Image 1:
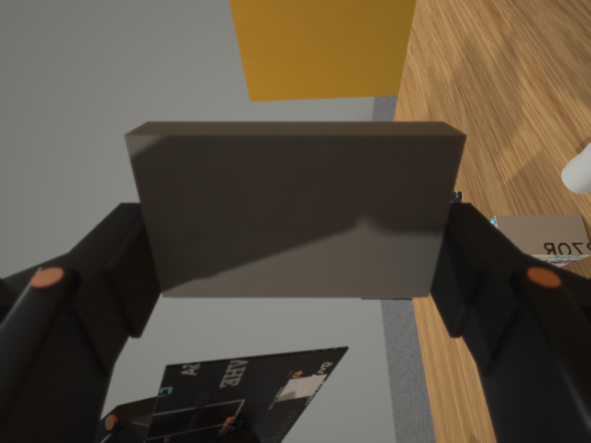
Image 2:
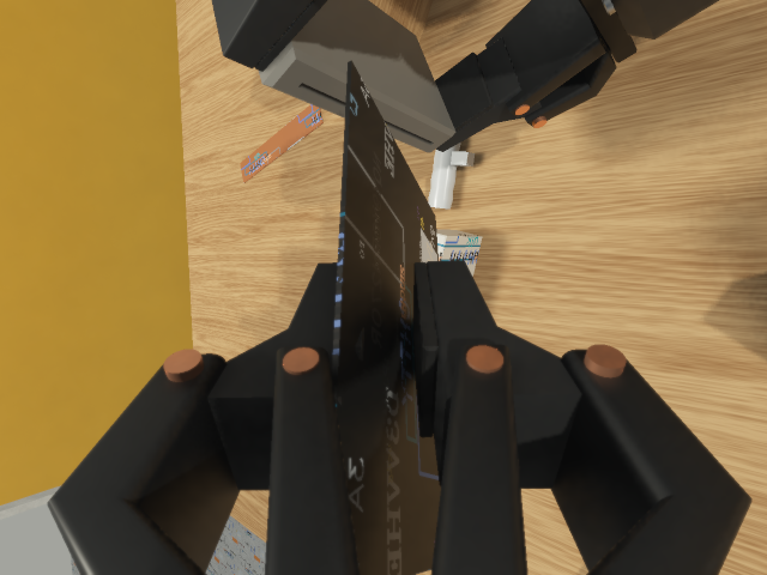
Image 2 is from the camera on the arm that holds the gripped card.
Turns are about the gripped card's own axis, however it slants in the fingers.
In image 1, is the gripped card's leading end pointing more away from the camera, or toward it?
toward
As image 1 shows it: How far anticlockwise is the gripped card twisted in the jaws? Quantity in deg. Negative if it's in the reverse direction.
-22
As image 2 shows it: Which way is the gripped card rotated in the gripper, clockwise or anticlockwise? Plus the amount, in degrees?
anticlockwise, 22°
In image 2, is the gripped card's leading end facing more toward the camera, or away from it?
away
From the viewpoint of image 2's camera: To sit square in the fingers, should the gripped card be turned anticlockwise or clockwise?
clockwise
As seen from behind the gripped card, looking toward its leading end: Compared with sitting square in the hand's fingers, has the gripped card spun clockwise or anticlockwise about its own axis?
anticlockwise
